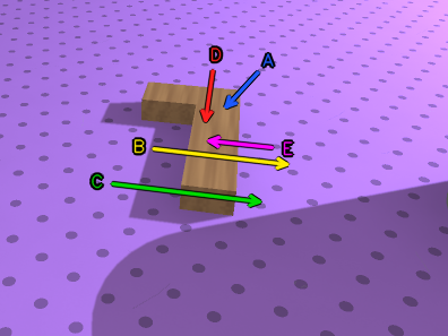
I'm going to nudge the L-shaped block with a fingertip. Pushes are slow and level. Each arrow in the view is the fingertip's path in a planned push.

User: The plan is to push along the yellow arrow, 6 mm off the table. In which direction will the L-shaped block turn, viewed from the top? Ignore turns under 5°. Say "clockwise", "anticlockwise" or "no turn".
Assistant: anticlockwise
